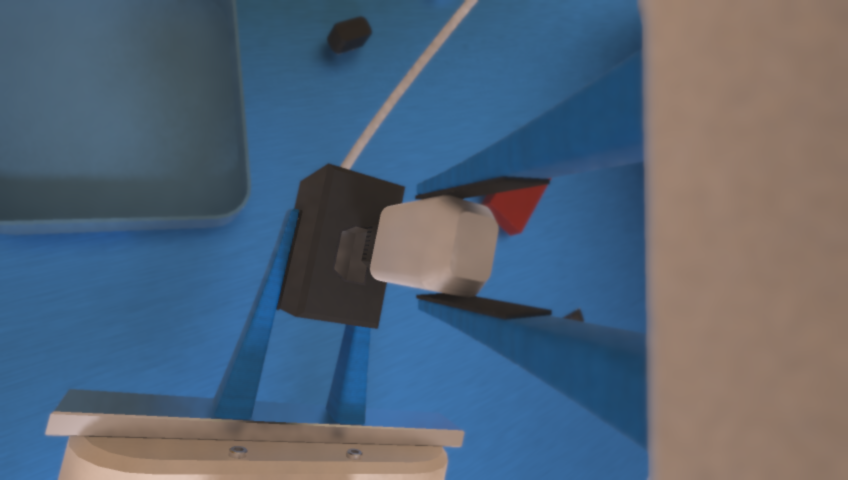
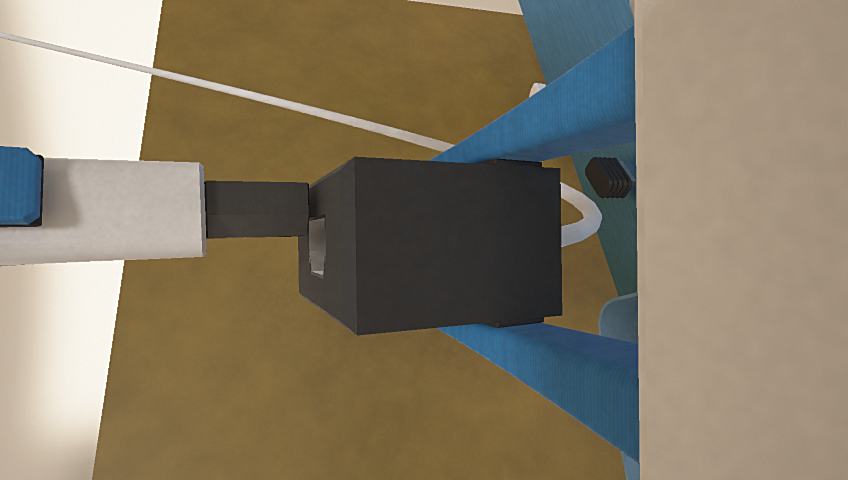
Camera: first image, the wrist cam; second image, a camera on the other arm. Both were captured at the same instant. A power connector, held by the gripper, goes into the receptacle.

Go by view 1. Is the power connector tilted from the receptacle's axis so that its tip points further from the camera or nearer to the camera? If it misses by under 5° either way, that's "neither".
neither

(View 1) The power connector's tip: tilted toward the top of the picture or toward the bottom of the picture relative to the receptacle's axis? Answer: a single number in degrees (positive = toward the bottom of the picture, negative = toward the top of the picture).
-1.4

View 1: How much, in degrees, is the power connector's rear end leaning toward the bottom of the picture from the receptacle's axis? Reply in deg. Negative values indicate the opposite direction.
1.4

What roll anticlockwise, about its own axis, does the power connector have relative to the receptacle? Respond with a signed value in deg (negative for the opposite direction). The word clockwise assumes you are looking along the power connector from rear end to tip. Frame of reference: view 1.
0.3

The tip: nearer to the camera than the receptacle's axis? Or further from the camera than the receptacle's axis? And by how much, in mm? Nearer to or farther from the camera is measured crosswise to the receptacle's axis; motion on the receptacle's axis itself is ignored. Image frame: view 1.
7 mm further

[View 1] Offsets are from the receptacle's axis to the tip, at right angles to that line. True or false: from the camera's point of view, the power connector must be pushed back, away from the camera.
False

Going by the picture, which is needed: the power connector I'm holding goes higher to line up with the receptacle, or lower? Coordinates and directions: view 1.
lower
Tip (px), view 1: (378, 246)
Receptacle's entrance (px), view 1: (353, 253)
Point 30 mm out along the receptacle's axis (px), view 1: (397, 252)
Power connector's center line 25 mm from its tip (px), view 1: (416, 246)
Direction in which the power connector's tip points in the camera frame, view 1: [-0.44, 0.01, 0.90]
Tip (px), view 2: (301, 211)
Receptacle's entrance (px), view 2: (316, 246)
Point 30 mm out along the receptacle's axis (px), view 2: (112, 250)
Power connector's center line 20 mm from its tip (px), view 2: (175, 212)
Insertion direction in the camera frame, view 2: [0.92, -0.01, 0.39]
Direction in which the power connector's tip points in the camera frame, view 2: [0.91, -0.03, 0.42]
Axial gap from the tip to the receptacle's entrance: 2 mm
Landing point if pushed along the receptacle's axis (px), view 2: (312, 211)
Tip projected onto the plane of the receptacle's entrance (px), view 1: (376, 246)
